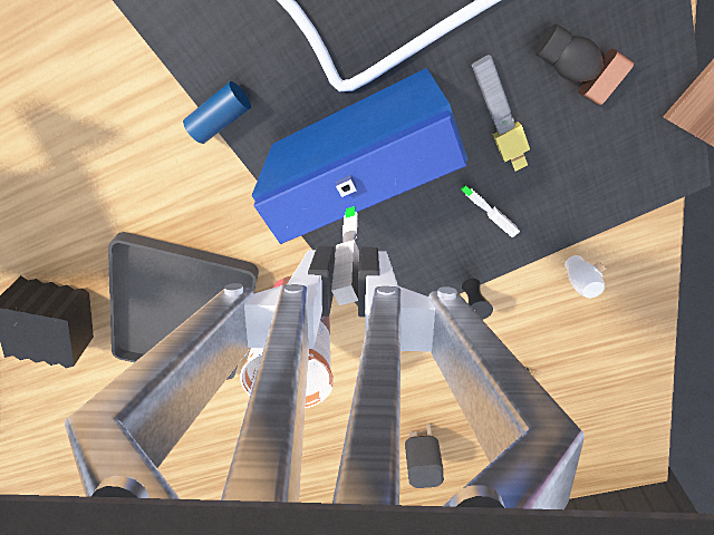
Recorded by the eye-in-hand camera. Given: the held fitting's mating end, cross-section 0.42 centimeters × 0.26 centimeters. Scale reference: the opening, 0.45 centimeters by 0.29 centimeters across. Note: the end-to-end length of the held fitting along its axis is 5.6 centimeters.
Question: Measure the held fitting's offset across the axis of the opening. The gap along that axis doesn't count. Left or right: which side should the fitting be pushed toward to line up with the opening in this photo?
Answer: left
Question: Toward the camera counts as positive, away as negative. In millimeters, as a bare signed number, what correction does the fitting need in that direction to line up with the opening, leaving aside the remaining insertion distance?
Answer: -2.7
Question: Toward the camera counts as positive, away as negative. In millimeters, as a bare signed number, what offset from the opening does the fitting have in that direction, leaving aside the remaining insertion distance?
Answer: 2.7
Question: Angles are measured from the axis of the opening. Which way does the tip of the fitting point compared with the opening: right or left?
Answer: Right
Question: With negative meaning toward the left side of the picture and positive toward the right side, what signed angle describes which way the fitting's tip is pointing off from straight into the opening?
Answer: +2.0°
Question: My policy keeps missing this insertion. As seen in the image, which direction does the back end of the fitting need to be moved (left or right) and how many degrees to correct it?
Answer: Right, 2.0 degrees
